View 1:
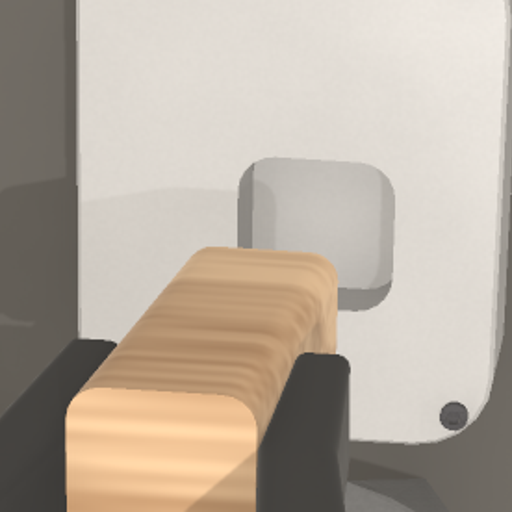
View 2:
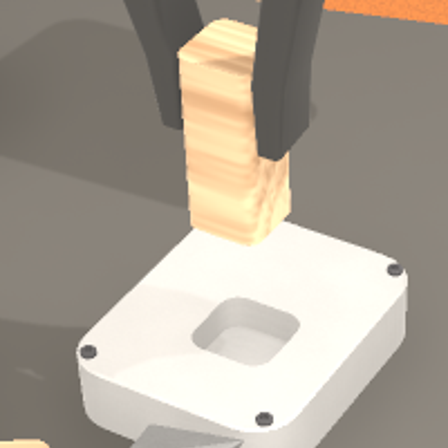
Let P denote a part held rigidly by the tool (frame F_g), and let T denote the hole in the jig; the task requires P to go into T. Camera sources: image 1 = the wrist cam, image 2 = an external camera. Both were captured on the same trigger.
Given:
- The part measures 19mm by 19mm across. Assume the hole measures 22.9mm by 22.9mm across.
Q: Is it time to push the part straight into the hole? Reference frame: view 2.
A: Yes. It's lined up and straight, so slide it straight in.

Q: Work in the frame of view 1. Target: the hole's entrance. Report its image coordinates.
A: (315, 235)

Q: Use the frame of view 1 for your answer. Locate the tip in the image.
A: (261, 320)

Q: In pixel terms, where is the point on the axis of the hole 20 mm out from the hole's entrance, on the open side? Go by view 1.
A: (285, 282)

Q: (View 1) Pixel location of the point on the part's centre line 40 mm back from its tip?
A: (169, 466)

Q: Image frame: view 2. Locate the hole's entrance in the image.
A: (245, 330)

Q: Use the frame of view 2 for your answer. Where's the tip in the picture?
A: (240, 216)

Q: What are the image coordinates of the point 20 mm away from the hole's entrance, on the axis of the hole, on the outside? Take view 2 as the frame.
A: (242, 265)

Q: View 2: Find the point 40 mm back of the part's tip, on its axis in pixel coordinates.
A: (233, 60)

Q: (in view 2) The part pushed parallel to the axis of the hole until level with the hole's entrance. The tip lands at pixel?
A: (245, 330)

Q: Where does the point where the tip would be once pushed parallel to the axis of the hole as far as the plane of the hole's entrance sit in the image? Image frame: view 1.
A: (315, 235)

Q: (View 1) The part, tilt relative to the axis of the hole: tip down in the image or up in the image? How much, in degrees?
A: 0°
